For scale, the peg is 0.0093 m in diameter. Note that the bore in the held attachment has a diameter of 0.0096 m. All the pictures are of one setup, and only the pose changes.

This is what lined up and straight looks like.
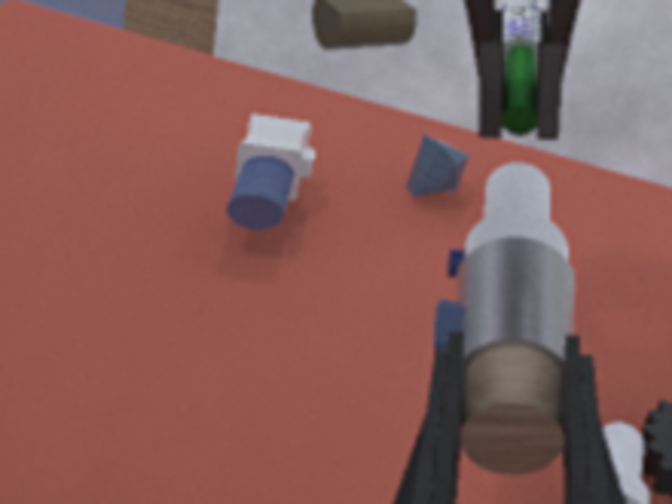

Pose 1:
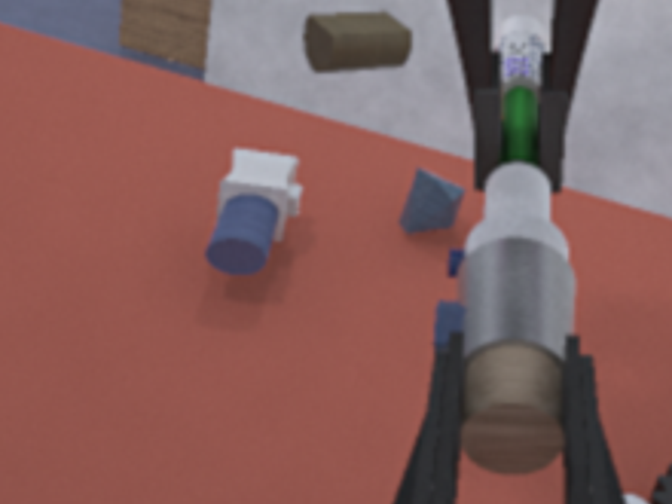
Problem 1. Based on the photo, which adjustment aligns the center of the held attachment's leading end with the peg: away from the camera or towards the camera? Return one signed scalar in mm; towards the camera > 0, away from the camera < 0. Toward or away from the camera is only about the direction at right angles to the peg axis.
0.0
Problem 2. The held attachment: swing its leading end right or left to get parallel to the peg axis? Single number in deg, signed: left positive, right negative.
0.0
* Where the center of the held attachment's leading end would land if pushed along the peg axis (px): [518, 175]
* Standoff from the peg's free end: 5.6 mm

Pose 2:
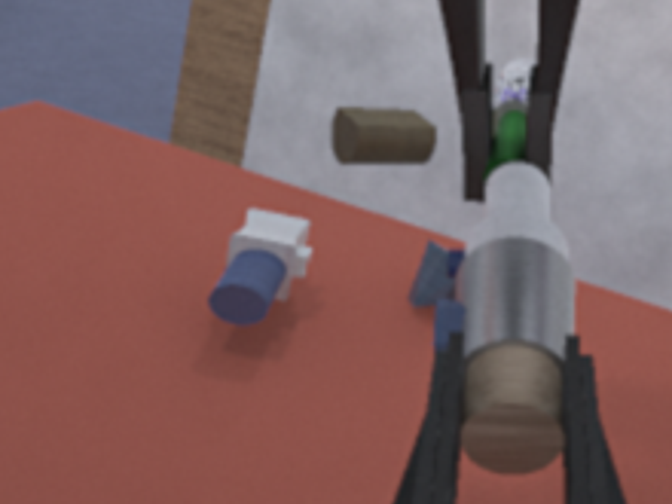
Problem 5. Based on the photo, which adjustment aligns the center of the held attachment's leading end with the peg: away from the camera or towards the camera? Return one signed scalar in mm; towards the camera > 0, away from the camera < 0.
-2.3
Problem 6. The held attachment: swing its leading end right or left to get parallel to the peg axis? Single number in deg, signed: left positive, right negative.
-5.1
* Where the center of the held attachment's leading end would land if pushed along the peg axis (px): [520, 172]
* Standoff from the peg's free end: 9.4 mm

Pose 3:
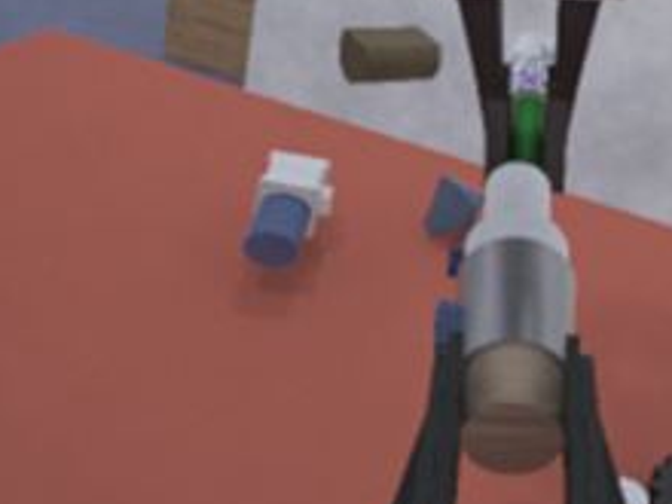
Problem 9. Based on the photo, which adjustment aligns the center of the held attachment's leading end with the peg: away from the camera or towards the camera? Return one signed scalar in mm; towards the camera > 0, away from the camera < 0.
-12.5
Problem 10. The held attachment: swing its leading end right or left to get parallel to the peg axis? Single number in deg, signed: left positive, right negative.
-2.7
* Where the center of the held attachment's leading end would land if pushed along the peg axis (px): [523, 133]
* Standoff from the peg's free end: 25.2 mm

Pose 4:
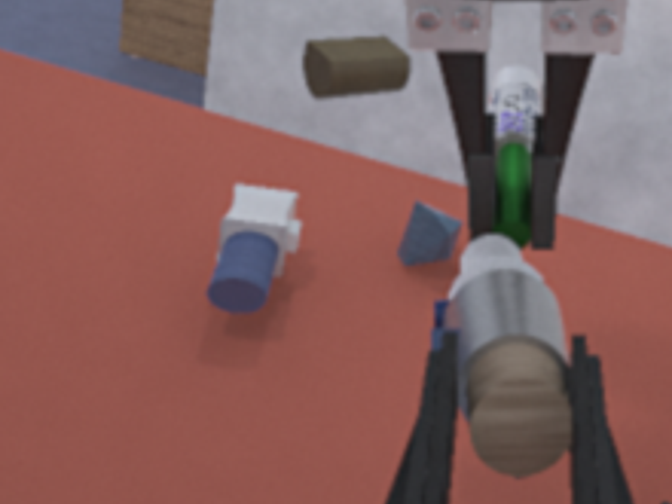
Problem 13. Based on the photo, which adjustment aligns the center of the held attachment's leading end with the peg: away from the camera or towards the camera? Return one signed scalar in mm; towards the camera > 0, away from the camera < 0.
1.8
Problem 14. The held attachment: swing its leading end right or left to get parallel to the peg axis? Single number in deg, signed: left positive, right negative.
-5.6
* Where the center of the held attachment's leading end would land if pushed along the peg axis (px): [492, 241]
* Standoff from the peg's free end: 8.3 mm

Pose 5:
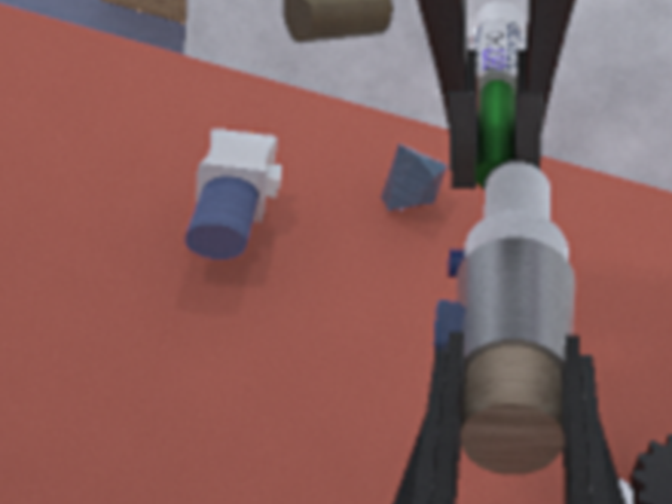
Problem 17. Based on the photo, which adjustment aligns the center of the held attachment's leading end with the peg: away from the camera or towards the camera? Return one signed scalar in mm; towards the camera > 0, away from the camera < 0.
1.0
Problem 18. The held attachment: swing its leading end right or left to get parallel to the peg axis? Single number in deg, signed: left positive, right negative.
1.0
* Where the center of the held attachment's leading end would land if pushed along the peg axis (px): [517, 180]
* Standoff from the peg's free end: 3.2 mm

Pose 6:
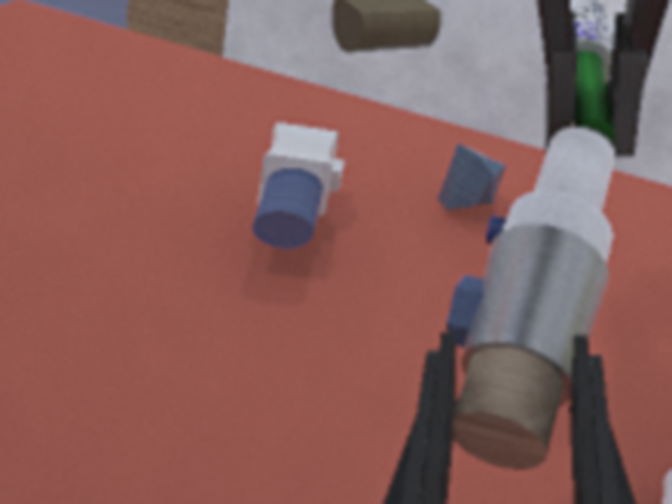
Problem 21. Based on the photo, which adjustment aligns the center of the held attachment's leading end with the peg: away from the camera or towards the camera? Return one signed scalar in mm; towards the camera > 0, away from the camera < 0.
-2.1
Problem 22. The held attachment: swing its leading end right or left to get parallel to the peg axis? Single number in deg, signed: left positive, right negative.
15.3
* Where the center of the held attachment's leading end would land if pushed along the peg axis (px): [580, 130]
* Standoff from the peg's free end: 8.8 mm

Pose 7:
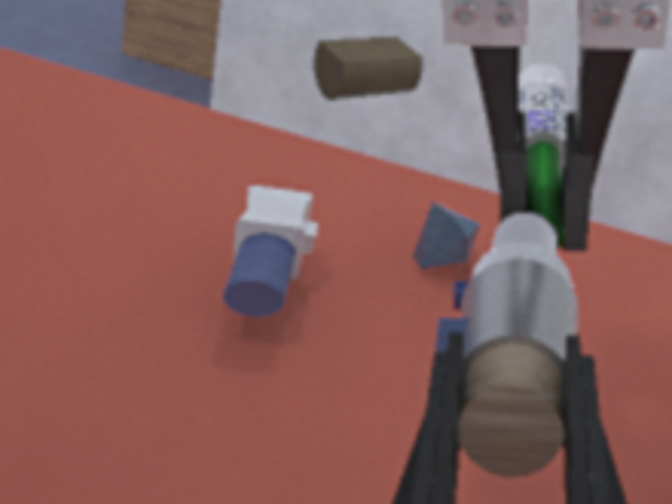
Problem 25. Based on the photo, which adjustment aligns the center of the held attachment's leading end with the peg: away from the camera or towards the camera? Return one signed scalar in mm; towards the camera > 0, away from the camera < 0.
-0.2
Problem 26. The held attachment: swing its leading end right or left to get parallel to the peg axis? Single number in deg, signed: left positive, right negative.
1.4
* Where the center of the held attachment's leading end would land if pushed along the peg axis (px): [525, 237]
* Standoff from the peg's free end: 1.7 mm
